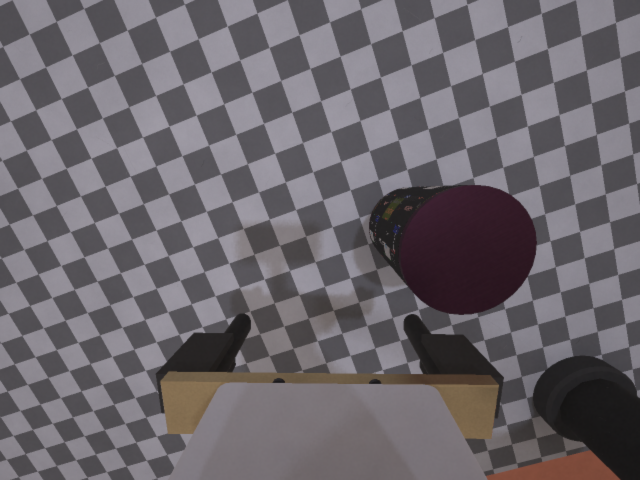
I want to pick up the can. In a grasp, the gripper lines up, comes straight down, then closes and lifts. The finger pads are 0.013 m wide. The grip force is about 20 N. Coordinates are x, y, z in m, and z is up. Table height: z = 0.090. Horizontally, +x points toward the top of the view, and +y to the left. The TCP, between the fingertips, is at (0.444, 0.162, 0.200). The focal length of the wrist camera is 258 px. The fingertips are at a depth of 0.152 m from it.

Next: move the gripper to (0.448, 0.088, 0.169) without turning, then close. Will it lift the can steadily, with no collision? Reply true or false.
false
